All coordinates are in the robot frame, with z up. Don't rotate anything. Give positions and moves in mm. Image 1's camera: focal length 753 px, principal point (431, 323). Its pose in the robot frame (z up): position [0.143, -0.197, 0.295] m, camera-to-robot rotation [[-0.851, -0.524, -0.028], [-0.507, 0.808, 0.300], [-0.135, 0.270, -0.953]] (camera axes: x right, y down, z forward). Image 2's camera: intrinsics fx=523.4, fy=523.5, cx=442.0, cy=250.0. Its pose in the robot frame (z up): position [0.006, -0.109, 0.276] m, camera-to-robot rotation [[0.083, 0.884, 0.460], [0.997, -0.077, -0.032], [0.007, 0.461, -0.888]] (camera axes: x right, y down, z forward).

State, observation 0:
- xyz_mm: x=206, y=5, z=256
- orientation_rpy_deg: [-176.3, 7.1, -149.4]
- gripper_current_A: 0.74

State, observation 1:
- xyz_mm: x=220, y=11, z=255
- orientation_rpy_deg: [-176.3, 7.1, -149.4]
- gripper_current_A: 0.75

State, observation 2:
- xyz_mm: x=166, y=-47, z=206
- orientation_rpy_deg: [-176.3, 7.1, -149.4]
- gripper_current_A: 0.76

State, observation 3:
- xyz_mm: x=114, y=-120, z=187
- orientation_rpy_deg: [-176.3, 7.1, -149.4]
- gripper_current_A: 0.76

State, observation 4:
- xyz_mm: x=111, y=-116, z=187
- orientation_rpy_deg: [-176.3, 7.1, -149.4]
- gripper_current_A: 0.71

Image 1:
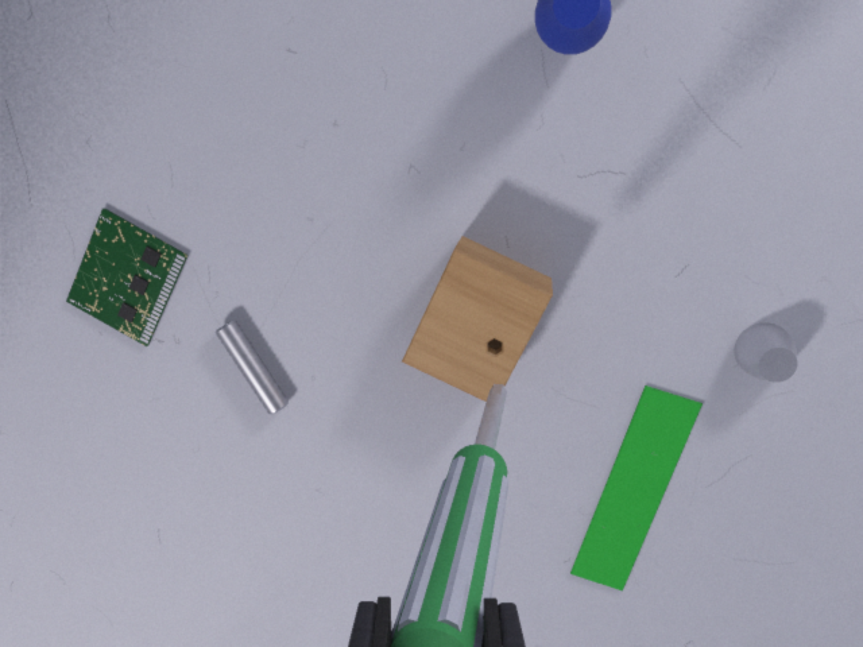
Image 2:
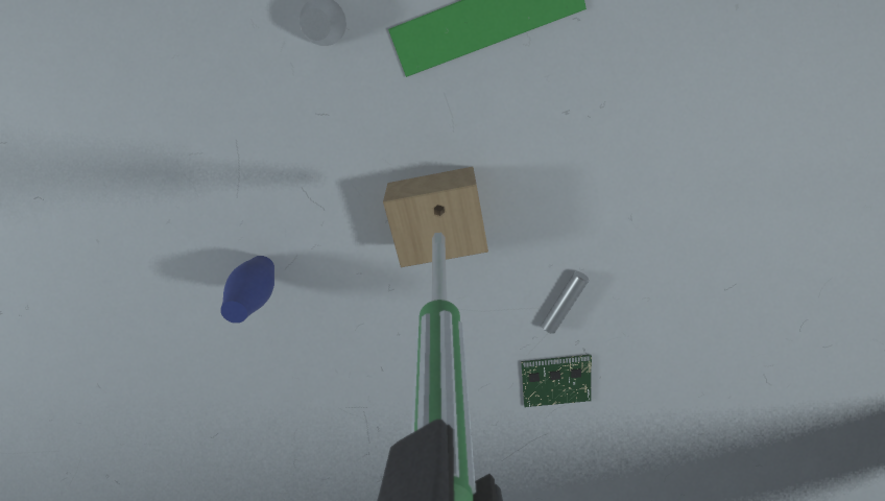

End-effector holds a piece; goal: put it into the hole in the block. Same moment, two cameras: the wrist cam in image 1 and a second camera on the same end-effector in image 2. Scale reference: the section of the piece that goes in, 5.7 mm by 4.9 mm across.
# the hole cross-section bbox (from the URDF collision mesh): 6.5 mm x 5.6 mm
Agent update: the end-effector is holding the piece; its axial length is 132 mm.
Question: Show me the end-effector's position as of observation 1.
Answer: x=220, y=11, z=255
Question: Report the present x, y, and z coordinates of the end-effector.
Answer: x=111, y=-116, z=187
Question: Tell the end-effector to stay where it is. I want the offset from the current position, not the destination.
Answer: x=0, y=0, z=0
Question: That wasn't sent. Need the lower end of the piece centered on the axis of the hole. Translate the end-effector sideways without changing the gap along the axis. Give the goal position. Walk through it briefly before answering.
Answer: Now at x=111, y=-116, z=187
Move by x=4, y=0, z=0
x: 111 + 4 = 115
y: -116 + 0 = -116
z: 187 + 0 = 187
So: x=115, y=-116, z=187
